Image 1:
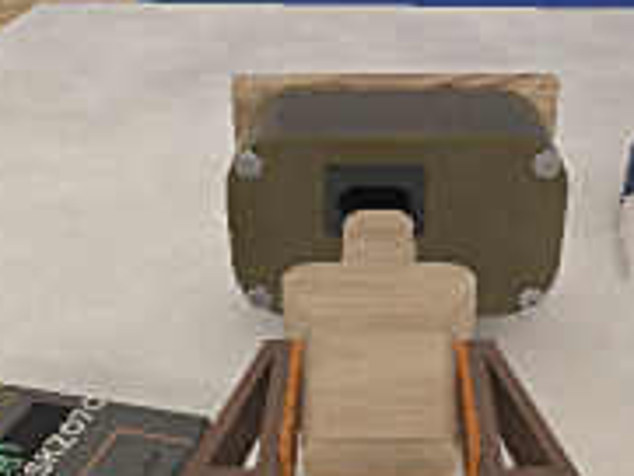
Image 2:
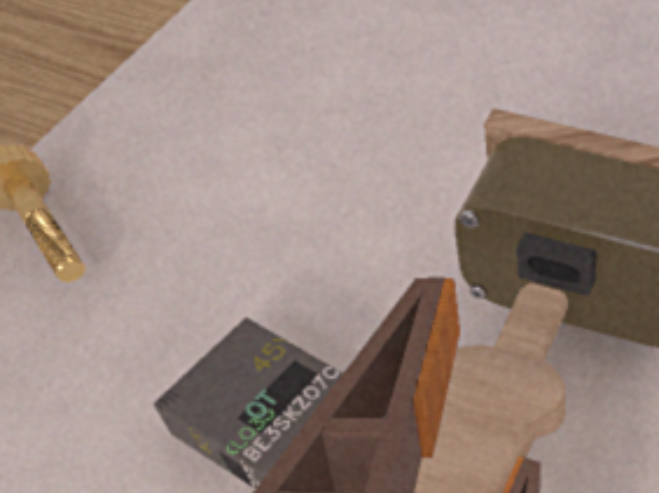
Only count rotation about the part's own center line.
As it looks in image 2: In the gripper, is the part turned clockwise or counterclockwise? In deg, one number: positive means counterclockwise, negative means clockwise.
0.0
